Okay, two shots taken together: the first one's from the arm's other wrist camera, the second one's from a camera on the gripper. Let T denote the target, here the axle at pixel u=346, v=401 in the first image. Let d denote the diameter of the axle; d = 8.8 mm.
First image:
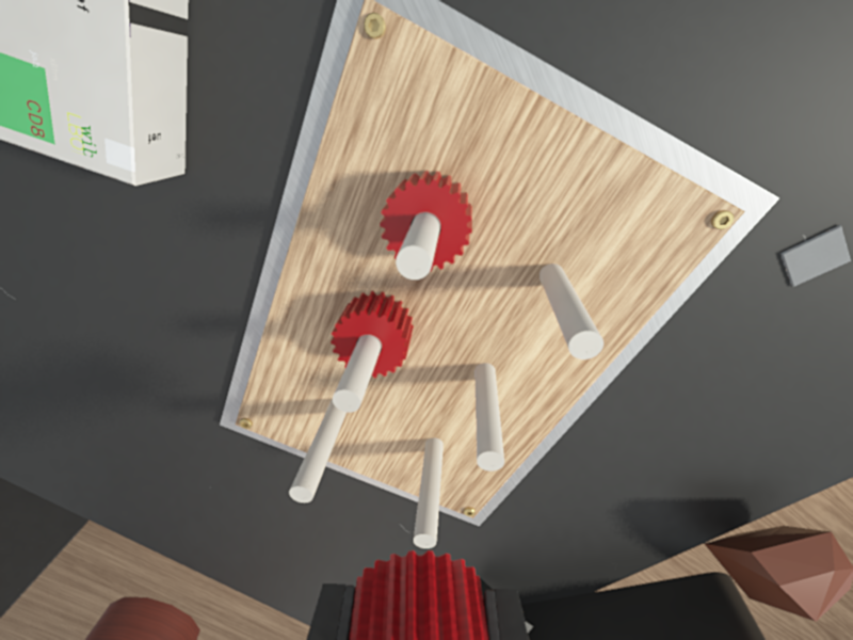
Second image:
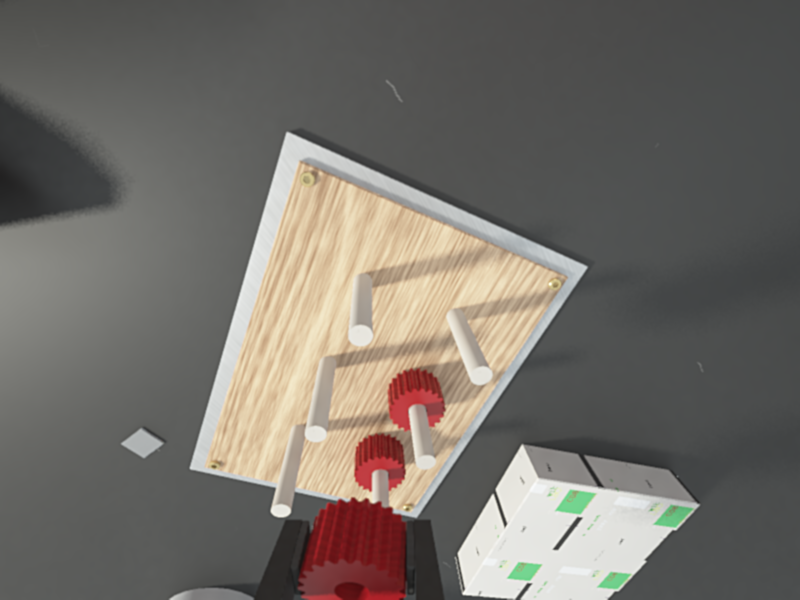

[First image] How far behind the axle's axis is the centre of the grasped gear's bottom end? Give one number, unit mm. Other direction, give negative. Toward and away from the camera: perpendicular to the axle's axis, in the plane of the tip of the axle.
15
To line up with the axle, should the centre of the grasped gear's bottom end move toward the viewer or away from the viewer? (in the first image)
Toward
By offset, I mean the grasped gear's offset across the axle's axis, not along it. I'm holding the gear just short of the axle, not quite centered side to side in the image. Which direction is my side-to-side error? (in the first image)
Rightward.
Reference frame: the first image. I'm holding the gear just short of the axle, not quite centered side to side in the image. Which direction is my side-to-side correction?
Leftward.
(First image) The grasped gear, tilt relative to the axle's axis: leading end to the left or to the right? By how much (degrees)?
Left, 7°
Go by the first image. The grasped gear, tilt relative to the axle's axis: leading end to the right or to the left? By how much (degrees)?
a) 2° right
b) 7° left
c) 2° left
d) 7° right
b
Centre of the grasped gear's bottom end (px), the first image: [418, 587]
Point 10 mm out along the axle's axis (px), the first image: [337, 424]
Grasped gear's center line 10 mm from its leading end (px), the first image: [418, 637]
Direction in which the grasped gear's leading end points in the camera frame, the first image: [-0.03, -0.48, 0.87]
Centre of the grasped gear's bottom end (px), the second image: [360, 528]
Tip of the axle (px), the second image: [425, 462]
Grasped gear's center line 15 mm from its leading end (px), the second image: [353, 581]
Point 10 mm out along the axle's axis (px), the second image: [429, 482]
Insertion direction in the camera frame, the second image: [-0.07, -0.44, 0.90]
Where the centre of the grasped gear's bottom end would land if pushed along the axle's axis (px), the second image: [362, 431]
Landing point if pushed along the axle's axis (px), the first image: [431, 455]
